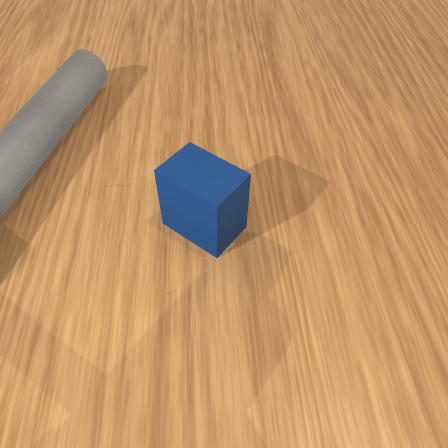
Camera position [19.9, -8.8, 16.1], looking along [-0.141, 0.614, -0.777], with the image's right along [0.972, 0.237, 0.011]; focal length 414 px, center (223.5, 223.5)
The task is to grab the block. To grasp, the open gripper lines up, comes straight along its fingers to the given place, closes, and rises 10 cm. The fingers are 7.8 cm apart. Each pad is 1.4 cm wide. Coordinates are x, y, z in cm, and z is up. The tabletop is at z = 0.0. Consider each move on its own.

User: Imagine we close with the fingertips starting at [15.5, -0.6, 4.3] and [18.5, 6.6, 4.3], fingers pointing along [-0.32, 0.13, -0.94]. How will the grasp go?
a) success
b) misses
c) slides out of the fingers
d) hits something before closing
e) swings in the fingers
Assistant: b

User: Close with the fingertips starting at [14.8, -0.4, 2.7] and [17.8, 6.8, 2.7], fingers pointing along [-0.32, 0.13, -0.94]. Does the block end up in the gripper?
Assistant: Yes

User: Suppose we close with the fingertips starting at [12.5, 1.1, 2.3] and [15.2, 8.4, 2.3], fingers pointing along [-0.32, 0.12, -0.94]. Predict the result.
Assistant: It's held firmly, and lifts cleanly.

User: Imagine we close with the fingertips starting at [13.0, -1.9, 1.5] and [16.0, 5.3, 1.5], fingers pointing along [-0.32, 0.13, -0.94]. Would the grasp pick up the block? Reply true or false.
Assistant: true

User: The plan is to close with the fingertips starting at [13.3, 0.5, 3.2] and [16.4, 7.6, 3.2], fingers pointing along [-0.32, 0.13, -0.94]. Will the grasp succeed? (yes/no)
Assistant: yes

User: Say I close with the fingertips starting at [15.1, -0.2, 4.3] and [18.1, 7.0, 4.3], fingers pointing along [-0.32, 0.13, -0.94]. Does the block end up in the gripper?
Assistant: No.
